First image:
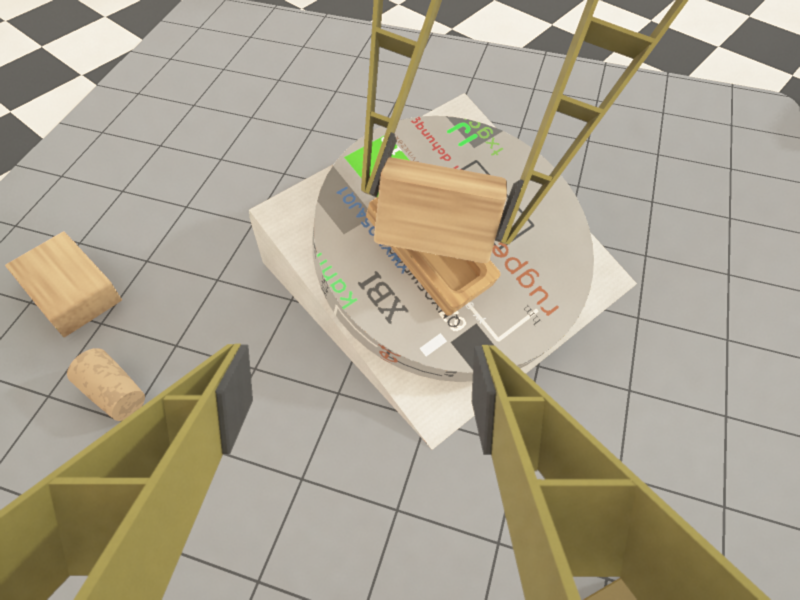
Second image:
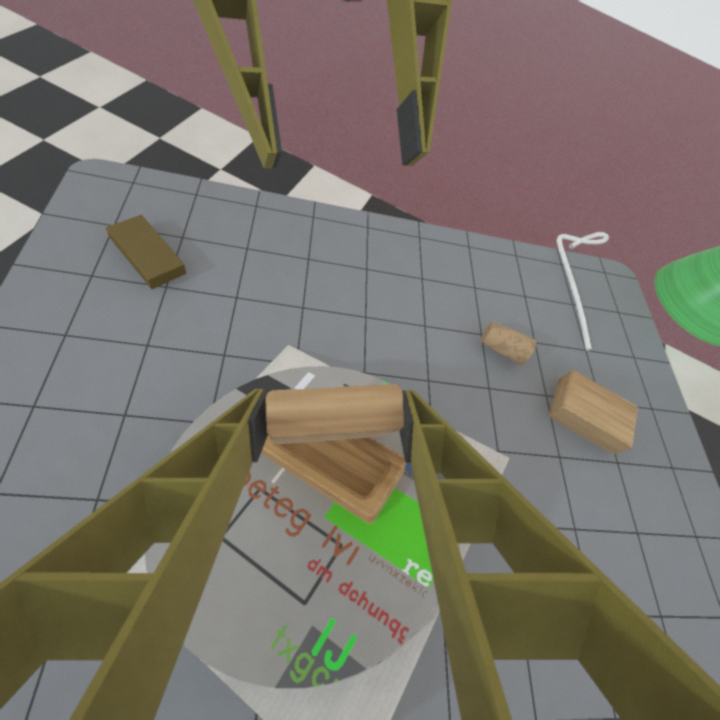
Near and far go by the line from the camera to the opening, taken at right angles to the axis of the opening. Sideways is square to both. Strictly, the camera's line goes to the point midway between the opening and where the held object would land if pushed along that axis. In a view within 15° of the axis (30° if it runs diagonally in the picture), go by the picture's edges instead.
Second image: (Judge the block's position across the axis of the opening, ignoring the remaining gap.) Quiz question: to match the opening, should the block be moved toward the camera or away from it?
Toward it
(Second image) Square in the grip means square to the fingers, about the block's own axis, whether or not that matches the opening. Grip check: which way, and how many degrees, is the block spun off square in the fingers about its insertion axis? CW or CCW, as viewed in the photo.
CCW 5°
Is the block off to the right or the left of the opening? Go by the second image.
It's off to the right.
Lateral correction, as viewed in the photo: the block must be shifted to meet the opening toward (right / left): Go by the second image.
Left
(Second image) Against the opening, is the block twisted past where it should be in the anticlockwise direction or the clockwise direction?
anticlockwise
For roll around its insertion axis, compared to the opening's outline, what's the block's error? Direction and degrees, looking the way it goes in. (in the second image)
Counterclockwise 39°
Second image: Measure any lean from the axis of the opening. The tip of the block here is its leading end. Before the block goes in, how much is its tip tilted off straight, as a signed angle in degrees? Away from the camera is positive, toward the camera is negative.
+25°
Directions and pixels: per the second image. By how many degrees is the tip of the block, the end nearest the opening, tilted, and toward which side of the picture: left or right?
5° to the left
